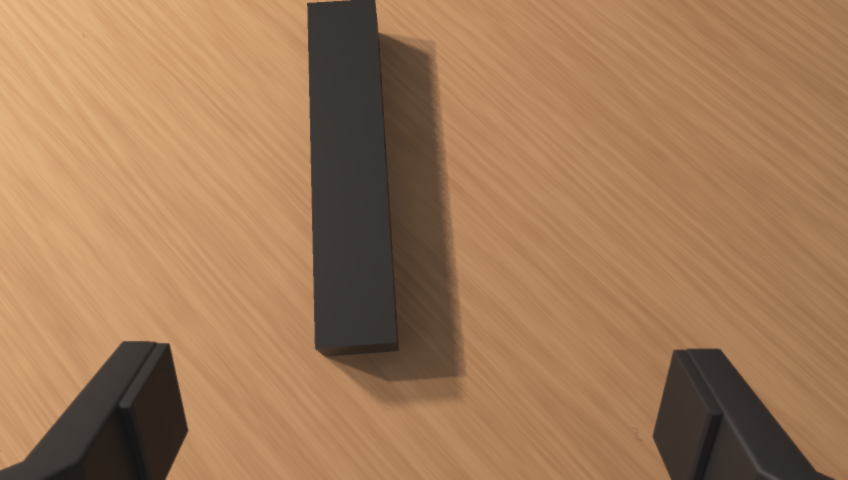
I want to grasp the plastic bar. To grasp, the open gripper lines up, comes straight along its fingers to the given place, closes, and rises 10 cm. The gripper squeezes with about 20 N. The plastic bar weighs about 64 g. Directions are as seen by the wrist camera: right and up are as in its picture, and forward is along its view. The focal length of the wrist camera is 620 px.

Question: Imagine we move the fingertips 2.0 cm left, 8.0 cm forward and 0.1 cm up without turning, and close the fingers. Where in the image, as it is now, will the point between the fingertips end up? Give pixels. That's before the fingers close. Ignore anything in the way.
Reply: (361, 328)

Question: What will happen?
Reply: It's held firmly, and lifts cleanly.

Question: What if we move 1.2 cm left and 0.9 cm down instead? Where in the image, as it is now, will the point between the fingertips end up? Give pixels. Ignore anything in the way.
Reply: (360, 435)

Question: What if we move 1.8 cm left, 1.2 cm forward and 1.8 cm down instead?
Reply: (337, 461)

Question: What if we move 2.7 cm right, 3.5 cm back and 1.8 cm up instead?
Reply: (606, 325)

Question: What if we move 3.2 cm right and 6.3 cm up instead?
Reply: (580, 74)

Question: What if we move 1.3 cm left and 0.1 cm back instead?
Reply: (355, 392)

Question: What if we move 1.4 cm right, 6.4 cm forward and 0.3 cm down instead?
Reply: (468, 347)

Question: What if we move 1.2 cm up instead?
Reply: (421, 331)
